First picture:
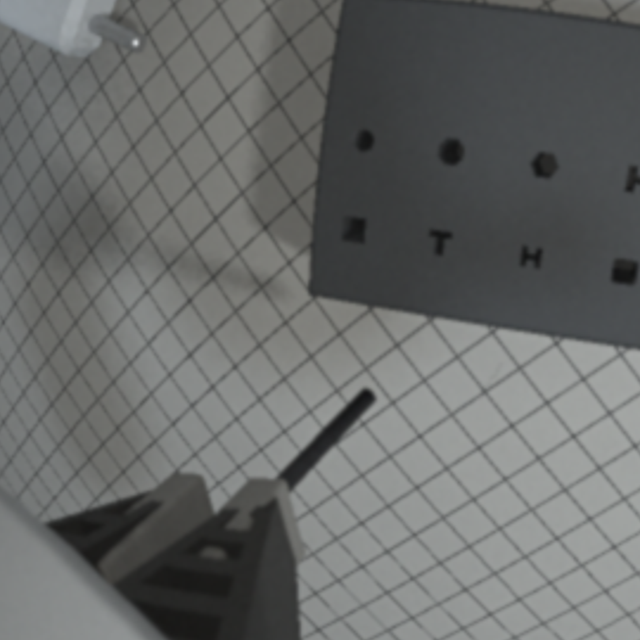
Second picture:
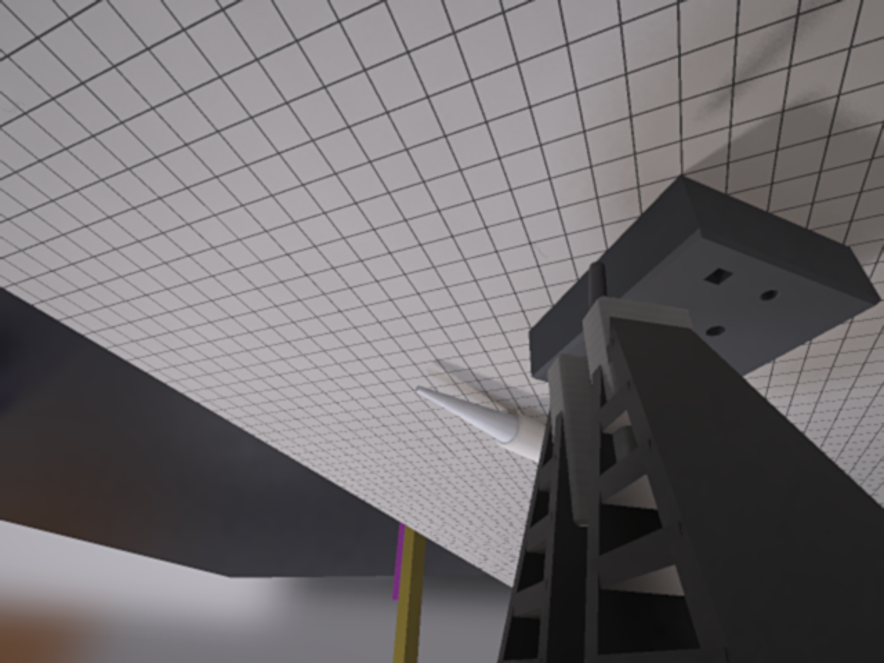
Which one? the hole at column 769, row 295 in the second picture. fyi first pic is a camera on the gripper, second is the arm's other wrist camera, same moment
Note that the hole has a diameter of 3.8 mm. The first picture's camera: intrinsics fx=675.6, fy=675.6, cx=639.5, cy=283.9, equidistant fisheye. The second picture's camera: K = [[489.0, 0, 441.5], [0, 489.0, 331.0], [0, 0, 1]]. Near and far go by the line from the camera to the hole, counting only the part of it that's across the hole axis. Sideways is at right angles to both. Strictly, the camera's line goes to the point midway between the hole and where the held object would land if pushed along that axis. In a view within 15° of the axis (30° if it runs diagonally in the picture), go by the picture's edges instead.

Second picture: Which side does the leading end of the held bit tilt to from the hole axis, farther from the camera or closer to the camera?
Farther

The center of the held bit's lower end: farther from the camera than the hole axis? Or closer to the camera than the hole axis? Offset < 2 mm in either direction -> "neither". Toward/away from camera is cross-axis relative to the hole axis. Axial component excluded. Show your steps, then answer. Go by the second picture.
The second picture: leading end at (596, 267), hole at (769, 295)
The first picture: leading end at (369, 394), hole at (363, 140)
Let g be the gap along the axis, d the offset away from the second picture's camera, and s the offset to the right in the second picture
s ≈ -31.0 mm
In the second picture it looks -17.0 mm out along the axis: 0.83 g + 0.55 d + 0.08 s = -17.0
In the first picture it looks 0.6 mm out along the axis: 0.36 g - 0.65 d + 0.67 s = 0.6
Solving: g = 3.1 mm, d = -31.1 mm
=> Closer

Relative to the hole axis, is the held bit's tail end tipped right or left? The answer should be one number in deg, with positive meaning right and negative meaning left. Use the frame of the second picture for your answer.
1
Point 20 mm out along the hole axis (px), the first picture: (314, 141)
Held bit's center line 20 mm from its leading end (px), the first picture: (302, 464)
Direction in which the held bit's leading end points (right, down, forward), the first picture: [0.27, -0.45, 0.85]
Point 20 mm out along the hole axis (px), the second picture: (802, 369)
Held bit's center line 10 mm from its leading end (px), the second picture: (597, 289)
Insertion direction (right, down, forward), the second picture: [0.05, -0.81, 0.58]
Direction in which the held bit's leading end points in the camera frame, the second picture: [0.24, -0.53, 0.81]
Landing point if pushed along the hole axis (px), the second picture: (595, 257)
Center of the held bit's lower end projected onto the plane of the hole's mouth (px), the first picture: (375, 388)
